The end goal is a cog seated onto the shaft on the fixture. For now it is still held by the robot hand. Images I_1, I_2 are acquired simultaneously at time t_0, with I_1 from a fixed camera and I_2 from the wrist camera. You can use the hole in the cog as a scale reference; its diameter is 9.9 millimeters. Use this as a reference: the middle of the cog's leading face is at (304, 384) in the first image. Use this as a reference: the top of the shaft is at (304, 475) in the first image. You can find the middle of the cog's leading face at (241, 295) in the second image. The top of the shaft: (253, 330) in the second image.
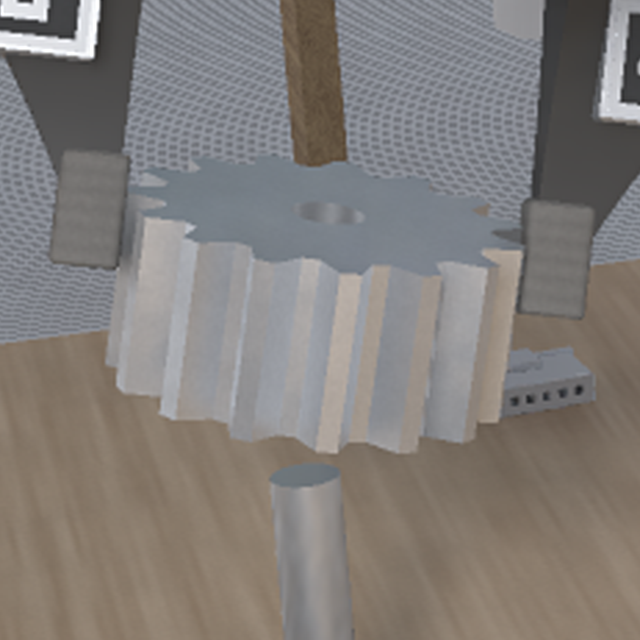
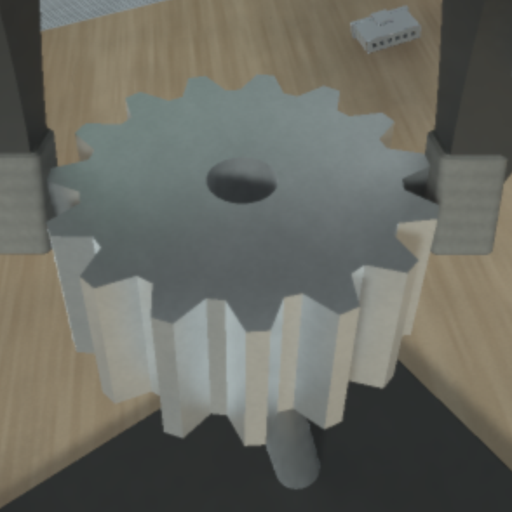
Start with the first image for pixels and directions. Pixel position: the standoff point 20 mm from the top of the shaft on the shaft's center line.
(292, 334)
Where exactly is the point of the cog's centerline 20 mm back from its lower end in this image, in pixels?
(324, 241)
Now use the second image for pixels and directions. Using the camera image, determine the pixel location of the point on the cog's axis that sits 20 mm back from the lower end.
(242, 200)
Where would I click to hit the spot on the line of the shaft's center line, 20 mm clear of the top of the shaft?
(228, 250)
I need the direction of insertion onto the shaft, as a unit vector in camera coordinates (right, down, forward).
[0.20, 0.72, 0.66]
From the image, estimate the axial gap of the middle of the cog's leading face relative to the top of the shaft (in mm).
14.4 mm
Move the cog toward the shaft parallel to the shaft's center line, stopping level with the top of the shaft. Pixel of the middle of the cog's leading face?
(259, 351)
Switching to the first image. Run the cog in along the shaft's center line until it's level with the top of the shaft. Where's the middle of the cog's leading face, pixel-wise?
(313, 486)
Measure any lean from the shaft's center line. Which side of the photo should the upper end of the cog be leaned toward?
The left.
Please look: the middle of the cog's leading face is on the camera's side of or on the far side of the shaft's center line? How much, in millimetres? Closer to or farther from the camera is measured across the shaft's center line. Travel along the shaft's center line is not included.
camera's side, 4.8 mm
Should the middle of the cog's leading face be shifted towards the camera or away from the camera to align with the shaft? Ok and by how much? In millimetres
away, 4.8 mm
